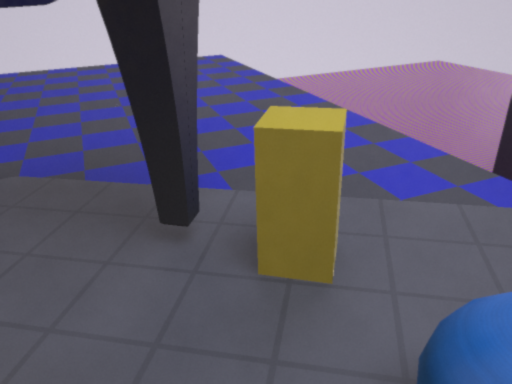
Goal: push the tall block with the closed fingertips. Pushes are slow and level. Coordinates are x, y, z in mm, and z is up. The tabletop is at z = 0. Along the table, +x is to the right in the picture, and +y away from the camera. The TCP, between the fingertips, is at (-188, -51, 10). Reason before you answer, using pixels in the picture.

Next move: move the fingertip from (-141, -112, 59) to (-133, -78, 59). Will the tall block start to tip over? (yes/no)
Center of mass: (301, 194)
Path: (283, 178) to (300, 138)
The push is 59 mm up, and the edge of the base is 15 mm past the center of mass.
Tipping takes table friction over about 0.3, and most tables have more.
Answer: yes
